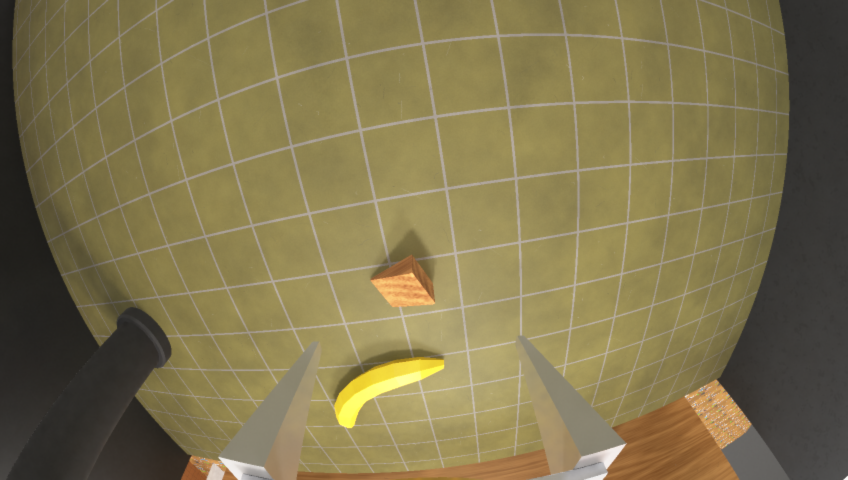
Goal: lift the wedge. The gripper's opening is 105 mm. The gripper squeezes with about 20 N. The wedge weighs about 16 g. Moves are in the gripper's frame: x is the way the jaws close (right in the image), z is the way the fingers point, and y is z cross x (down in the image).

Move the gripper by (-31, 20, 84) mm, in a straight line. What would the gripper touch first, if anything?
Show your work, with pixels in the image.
Path of the gripper's tip: (418, 345) to (376, 292)
Height above the table: 119 mm to 34 mm
Nothing is in the way.
Answer: Nothing

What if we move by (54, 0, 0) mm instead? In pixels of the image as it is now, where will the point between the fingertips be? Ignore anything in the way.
(518, 339)

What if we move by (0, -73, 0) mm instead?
(414, 212)

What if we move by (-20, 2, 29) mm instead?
(383, 317)

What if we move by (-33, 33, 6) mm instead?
(365, 378)

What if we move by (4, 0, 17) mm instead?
(425, 326)

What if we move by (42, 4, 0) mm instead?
(496, 346)

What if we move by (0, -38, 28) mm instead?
(415, 257)

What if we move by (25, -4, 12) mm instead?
(462, 324)
